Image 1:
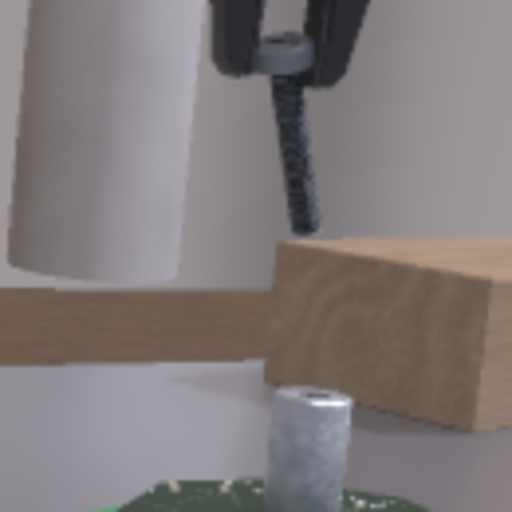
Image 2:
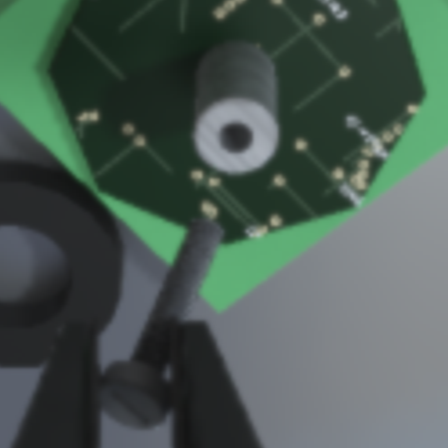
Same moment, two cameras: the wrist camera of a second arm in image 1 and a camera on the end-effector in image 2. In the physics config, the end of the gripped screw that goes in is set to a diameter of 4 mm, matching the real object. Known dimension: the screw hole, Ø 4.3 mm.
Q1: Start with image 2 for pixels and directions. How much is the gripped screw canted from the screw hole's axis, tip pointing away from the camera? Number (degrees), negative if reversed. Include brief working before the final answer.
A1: Tip at (206, 230)
20 mm back along its center line: (145, 370)
If it were straight, that would be at (202, 335)
The difference has a component of 46.3 px further from the camera
At about 8.31 px/mm, that's 46.3 / 8.31 = 5.6 mm
Its rear end leans asin(5.6 / 20) = 16° that way, so its tip points nearer to the camera
Answer: -16
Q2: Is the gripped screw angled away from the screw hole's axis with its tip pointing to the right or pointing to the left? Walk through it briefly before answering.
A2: Tip at (206, 230)
20 mm back along its center line: (145, 370)
If it were straight, that would be at (202, 335)
The difference has a component of 57.1 px to the left
At about 10.04 px/mm, that's 57.1 / 10.04 = 5.7 mm
Its rear end leans asin(5.7 / 20) = 17° that way, so its tip points to the right
Answer: Right
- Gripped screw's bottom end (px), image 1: (306, 230)
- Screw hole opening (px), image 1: (313, 394)
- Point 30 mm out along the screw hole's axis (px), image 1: (338, 157)
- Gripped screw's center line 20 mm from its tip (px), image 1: (285, 79)
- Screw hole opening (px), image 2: (235, 137)
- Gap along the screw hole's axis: 20.7 mm
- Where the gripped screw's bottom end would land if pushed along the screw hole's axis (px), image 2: (209, 139)
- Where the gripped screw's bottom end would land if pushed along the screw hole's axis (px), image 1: (289, 393)
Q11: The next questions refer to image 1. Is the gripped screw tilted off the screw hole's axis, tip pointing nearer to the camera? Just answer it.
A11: No
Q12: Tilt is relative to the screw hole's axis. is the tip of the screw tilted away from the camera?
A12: yes
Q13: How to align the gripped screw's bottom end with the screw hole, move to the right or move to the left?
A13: Right
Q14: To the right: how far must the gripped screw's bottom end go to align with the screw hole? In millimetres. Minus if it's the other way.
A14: 2.9
